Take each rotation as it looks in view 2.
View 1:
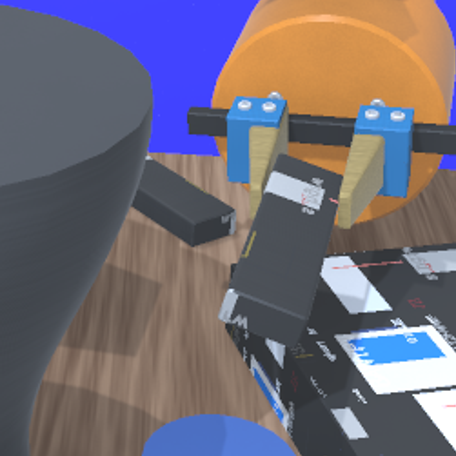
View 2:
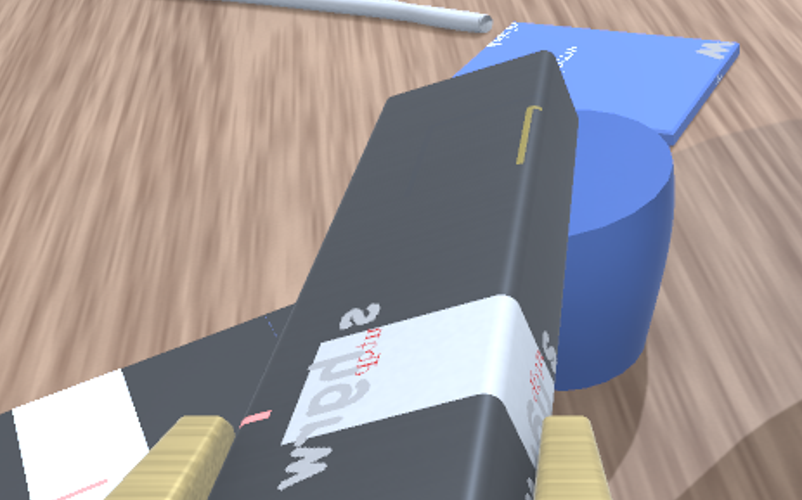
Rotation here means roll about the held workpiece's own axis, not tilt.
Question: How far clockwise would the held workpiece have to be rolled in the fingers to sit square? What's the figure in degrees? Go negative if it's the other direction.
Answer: 18
